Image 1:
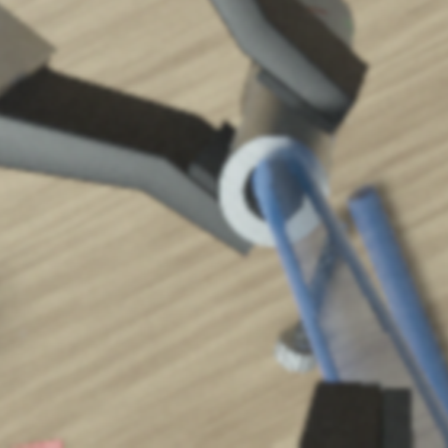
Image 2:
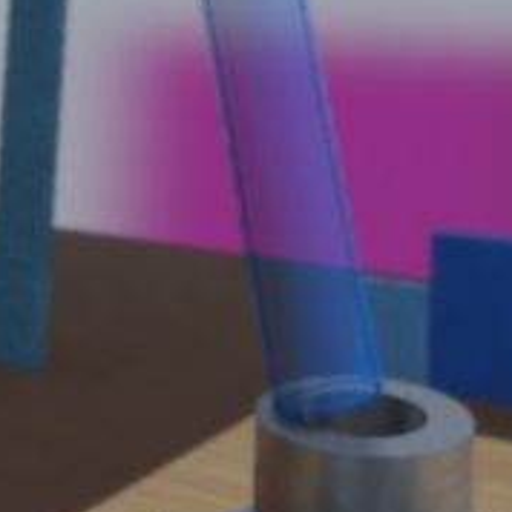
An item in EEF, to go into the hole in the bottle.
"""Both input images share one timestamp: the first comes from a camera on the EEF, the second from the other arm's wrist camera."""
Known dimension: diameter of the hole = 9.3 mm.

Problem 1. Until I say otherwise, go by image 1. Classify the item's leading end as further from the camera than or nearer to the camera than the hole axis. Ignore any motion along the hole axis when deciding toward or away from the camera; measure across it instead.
nearer
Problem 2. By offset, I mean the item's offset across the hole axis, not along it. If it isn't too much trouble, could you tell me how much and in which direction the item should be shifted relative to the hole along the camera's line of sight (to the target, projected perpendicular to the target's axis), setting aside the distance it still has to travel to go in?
2.6 mm away from the camera
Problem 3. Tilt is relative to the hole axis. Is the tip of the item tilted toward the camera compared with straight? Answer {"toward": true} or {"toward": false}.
{"toward": false}
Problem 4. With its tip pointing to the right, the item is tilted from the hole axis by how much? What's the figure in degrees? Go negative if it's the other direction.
-10.0
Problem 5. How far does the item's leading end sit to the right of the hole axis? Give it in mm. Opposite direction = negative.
0.6
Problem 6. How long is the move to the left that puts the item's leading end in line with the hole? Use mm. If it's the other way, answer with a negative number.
0.6
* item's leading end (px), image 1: [282, 177]
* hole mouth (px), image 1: [274, 191]
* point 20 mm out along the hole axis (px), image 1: [260, 255]
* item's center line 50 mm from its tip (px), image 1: [340, 305]
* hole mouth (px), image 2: [363, 412]
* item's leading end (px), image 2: [327, 397]
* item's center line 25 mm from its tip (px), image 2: [264, 56]
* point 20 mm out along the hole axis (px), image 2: [370, 134]
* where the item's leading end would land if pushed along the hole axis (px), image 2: [327, 413]
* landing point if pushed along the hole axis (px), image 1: [282, 174]
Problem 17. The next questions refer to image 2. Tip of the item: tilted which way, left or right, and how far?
12.9° to the right
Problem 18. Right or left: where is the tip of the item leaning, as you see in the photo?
right
